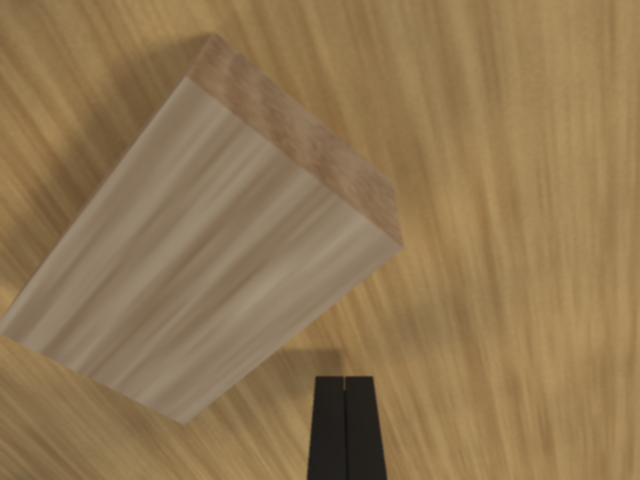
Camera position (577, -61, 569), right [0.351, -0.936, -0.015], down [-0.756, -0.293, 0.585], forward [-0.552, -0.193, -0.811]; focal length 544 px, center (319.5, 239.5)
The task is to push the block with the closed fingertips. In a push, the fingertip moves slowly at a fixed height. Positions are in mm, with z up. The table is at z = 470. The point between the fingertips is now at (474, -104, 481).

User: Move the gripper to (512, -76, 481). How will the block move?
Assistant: It slides, and turns counterclockwise by about 25° (seen from above).

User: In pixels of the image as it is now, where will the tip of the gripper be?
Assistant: (285, 250)
